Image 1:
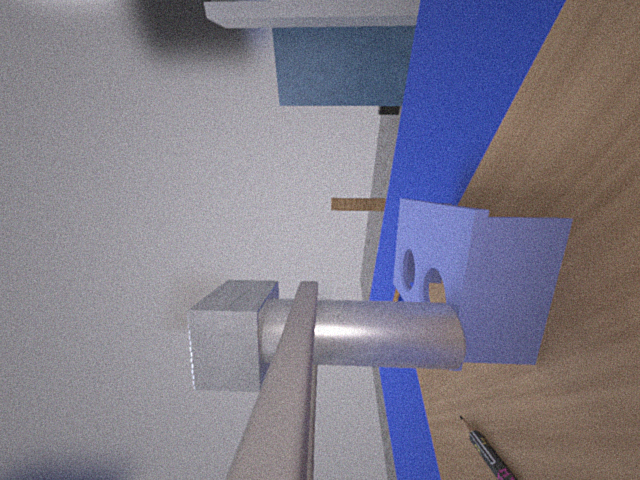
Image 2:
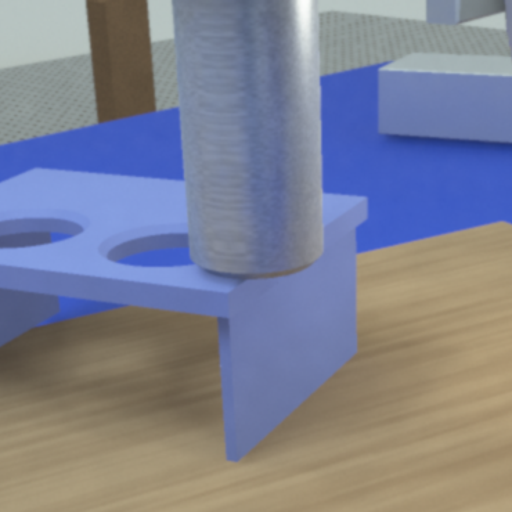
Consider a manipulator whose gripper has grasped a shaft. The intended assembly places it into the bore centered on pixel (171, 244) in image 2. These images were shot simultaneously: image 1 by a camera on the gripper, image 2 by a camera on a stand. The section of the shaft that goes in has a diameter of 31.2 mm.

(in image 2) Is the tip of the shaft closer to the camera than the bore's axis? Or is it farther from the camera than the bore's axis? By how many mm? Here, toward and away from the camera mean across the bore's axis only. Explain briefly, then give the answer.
Image 2: tip at (256, 260), bore at (171, 244)
Image 1: tip at (450, 334), bore at (430, 294)
Let g be the gap along the axis, d the offset away from image 2's camera, and s the offset to the right in image 2
s ≈ 20.3 mm
In image 2 it looks -5.0 mm out along the axis: 0.96 g + 0.29 d - 0.01 s = -5.0
In image 1 it looks 19.7 mm across the axis (down is positive): -1.0 d - 0.05 s = 19.7
Solving: g = 1.3 mm, d = -20.7 mm
=> closer, 20.7 mm
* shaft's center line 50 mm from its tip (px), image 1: (351, 331)
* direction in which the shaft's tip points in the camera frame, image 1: [1.00, 0.02, -0.03]
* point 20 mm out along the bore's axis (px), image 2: (164, 162)
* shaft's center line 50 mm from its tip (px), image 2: (246, 34)
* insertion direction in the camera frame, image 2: [0.04, 0.87, 0.49]
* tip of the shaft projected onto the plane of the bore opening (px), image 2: (257, 265)
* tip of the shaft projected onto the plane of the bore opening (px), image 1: (452, 334)
